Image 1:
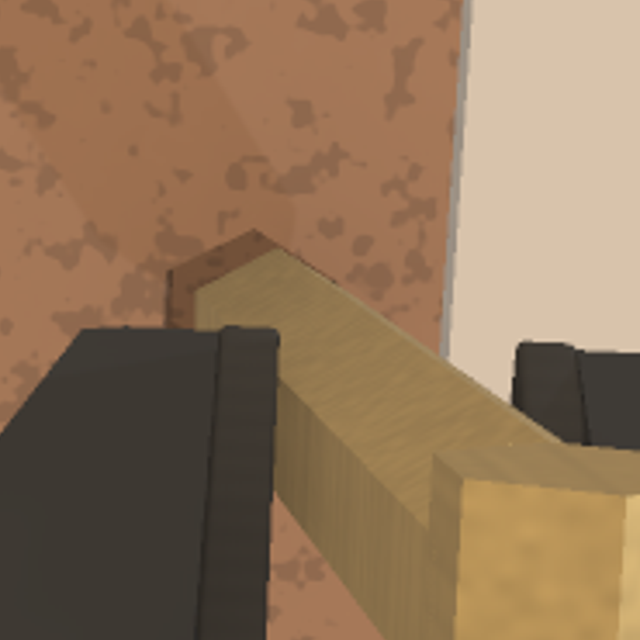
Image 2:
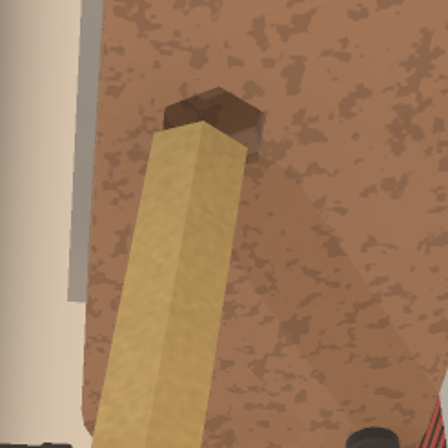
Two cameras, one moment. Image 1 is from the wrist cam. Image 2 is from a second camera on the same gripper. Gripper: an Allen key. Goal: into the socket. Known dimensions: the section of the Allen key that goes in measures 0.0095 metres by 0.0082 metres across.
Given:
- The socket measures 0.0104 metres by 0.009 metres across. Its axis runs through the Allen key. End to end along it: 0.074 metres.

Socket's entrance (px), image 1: [248, 324]
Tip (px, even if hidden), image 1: [272, 337]
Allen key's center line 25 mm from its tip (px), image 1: [345, 407]
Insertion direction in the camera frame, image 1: [-0.05, -0.26, 0.97]
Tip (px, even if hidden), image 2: [199, 155]
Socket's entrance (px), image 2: [212, 134]
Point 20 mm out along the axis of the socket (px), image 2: [217, 293]
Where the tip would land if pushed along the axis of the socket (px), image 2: [198, 133]
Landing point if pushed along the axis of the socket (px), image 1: [272, 324]
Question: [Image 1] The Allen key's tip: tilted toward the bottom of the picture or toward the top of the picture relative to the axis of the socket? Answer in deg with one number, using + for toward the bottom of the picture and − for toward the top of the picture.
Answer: 6
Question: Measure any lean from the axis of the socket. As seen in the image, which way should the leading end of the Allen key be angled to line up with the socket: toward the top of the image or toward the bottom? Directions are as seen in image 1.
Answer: top
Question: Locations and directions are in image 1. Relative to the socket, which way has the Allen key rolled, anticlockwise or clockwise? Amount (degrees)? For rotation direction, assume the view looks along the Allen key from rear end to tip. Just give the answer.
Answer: 0°
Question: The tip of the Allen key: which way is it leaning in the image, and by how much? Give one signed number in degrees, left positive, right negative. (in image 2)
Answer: -8°
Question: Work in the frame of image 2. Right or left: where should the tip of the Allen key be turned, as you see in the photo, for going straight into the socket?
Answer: left
